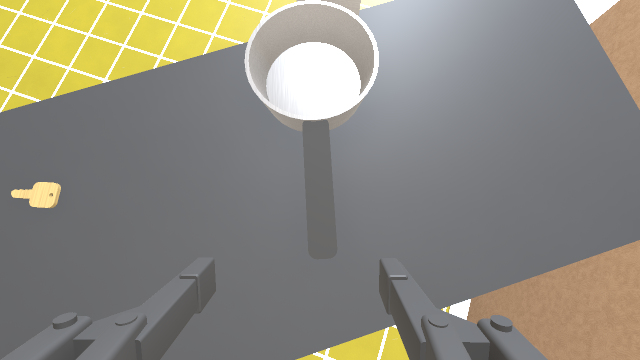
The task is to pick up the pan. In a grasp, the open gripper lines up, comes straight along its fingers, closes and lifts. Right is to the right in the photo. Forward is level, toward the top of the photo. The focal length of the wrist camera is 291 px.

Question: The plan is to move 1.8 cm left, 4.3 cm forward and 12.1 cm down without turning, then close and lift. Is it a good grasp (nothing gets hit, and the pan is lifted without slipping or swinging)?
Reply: No
